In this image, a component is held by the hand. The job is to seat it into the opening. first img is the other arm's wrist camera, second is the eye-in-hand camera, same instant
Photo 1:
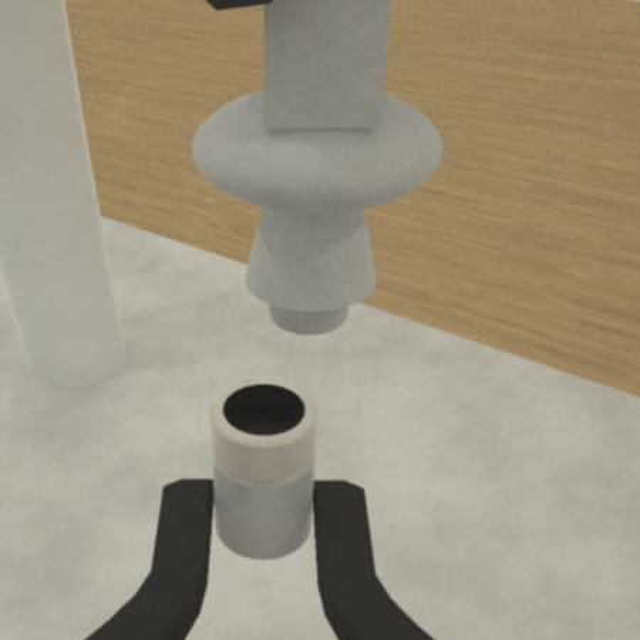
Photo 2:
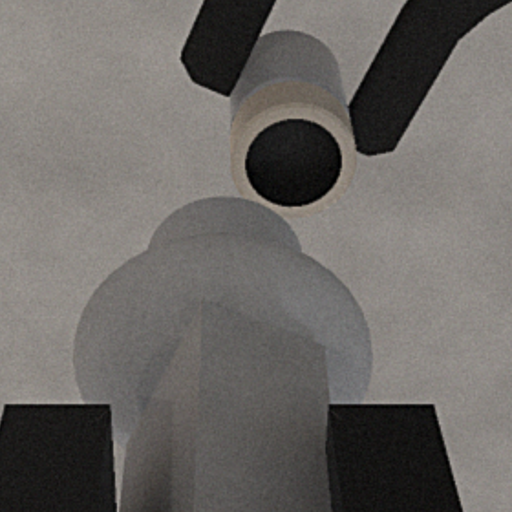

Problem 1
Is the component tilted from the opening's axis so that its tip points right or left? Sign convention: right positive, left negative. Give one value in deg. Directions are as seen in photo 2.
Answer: 1
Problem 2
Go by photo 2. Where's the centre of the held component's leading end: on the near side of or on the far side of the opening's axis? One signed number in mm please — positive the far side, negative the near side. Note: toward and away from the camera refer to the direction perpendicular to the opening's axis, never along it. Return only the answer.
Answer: 3.1
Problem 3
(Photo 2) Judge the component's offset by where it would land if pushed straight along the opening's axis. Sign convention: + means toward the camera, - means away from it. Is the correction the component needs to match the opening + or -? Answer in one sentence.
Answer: The correction is +.
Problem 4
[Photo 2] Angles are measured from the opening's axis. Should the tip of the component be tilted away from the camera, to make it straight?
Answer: Yes
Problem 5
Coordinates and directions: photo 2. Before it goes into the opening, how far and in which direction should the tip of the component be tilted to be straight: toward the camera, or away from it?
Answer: 2° away from the camera
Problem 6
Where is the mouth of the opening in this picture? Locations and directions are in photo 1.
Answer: (263, 408)
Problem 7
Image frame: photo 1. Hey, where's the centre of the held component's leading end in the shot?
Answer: (308, 315)
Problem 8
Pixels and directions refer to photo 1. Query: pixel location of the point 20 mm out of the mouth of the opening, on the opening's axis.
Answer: (264, 279)
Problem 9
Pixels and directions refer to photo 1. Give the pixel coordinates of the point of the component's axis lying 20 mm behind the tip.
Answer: (314, 167)
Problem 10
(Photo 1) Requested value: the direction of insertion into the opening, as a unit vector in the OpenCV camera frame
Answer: [0.02, 0.77, 0.64]
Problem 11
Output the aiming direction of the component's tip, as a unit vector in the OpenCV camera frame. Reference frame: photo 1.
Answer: [0.02, 0.79, 0.61]
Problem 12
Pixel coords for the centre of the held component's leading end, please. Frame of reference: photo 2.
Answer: (225, 238)
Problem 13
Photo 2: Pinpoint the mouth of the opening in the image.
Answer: (293, 163)
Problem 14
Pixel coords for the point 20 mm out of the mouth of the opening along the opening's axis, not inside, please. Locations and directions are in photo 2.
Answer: (303, 252)
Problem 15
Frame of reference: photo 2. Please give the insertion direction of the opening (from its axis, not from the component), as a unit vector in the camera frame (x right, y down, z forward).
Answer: [0.00, -0.61, 0.79]
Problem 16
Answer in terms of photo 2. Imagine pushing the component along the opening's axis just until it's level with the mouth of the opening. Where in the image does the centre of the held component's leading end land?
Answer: (224, 192)
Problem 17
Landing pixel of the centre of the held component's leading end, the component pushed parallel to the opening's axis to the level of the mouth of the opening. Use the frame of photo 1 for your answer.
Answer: (305, 380)
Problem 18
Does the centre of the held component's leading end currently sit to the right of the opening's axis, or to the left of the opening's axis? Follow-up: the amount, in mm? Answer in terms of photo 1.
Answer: 5.6 mm right
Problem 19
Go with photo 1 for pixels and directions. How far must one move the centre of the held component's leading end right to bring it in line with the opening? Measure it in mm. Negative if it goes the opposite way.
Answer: -5.6
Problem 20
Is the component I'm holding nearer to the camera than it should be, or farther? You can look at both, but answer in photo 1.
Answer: It's farther than it should be.
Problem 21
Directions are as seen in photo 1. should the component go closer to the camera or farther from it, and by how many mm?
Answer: closer to the camera, 6.7 mm
